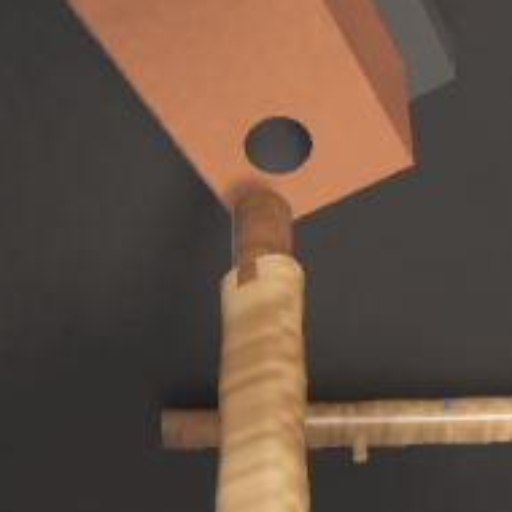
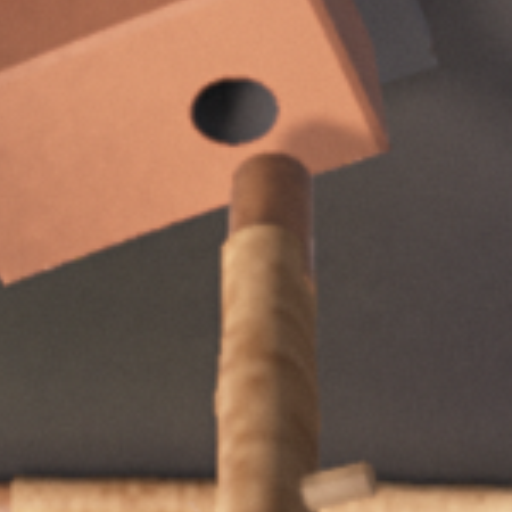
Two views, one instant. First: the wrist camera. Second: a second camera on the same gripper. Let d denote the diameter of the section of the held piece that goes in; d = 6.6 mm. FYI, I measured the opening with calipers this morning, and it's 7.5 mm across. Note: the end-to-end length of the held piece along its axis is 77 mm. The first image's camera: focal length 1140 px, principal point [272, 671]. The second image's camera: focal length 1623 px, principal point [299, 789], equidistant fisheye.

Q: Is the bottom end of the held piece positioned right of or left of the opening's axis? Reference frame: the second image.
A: right
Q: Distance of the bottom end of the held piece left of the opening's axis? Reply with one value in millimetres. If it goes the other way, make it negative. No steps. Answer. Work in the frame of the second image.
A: -2.7
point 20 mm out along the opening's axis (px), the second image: [243, 268]
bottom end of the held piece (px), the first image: [262, 213]
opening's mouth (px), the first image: [278, 146]
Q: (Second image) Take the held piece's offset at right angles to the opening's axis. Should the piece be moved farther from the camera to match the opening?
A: No
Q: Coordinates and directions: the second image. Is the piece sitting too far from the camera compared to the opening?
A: Yes
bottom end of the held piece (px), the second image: [271, 180]
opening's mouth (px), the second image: [234, 111]
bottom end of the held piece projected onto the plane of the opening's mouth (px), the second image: [267, 131]
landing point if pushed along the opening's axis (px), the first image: [261, 169]
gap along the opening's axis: 6.7 mm
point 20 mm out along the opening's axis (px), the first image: [282, 284]
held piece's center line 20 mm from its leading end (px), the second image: [269, 352]
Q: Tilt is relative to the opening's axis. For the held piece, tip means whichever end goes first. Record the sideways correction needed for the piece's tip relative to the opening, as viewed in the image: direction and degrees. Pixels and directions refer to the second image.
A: Left, 3°
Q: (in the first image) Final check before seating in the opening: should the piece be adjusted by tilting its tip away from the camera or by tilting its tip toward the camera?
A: It should be adjusted by tilting its tip 3° toward the camera.
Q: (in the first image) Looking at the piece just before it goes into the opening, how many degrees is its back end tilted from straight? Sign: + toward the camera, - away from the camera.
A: +3°
